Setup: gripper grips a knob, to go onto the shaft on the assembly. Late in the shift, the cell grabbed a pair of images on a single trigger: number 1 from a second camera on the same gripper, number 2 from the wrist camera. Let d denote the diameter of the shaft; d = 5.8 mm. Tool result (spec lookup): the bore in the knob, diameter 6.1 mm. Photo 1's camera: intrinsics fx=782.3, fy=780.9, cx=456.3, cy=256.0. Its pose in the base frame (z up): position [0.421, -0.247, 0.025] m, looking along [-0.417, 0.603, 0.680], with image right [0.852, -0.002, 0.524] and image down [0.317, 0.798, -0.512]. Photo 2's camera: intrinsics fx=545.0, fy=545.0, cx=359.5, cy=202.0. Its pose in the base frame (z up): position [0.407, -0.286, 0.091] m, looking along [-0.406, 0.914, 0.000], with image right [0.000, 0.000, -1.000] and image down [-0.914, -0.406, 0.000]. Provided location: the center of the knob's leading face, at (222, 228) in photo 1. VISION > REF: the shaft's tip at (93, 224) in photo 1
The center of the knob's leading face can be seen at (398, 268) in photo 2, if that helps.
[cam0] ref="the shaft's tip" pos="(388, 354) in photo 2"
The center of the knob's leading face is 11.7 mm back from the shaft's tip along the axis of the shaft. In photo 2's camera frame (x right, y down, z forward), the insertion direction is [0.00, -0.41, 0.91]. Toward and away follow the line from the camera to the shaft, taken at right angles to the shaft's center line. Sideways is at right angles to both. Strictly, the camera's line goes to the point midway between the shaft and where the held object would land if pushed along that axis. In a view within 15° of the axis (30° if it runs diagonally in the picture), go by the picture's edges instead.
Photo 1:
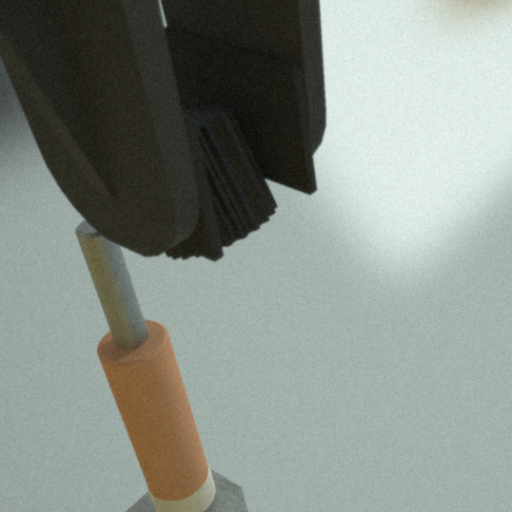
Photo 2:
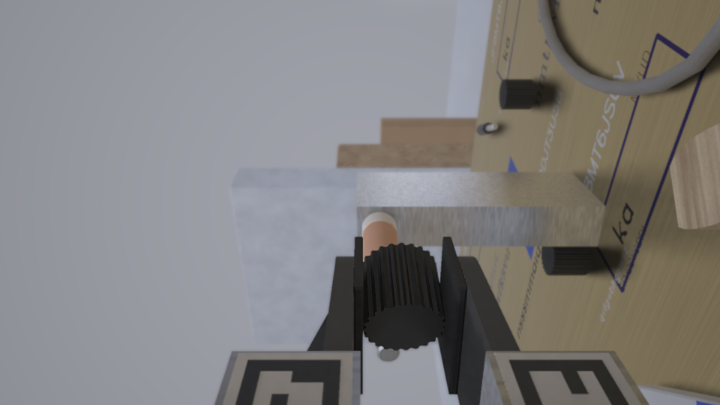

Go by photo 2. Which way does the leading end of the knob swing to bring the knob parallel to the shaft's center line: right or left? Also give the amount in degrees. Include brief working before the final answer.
Leading end at (398, 268)
10 mm back along its center line: (402, 307)
If it were straight, that would be at (401, 294)
The difference has a component of 0.0 px left
At about 5.14 px/mm, that's 0.0 / 5.14 = 0.0 mm
Its back end leans asin(0.0 / 10) = 0° that way
Answer: 0°

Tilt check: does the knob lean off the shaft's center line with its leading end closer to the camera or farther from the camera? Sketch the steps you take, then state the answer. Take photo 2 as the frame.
If it were straight, the knob would be seen about 31° from end-on
It's seen about 51° from end-on
Its back end leans 51 - 31 = 20° farther from the camera, so its leading end points closer to the camera
Answer: Closer

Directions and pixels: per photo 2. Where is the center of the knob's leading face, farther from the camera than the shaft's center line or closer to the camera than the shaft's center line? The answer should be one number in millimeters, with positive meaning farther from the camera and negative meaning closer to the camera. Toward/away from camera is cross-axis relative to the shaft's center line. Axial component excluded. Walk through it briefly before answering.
Photo 2: leading end at (398, 268), shaft at (388, 354)
Photo 1: leading end at (222, 228), shaft at (93, 224)
Let g be the gap along the axis, d the offset away from photo 2's camera, and s the offset to the right in photo 2
s ≈ 4.0 mm
In photo 2 it looks -17.3 mm out along the axis: 0.64 g + 0.77 d - 0.02 s = -17.3
In photo 1 it looks -4.8 mm out along the axis: 0.86 g + 0.43 d - 0.29 s = -4.8
Solving: g = 11.9 mm, d = -32.2 mm
Answer: -32.2

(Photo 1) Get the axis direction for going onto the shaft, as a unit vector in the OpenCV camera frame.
[0.00, 0.80, 0.60]

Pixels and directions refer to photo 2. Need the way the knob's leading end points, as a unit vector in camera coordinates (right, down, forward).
[-0.03, -0.70, 0.72]

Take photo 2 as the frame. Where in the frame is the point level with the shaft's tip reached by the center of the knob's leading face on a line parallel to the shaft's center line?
(394, 241)

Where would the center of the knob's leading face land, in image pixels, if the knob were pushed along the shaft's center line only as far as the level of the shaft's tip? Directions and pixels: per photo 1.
(236, 294)

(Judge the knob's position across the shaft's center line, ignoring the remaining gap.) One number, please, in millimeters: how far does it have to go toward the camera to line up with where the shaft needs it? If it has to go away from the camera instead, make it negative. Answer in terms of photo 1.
-27.6 mm
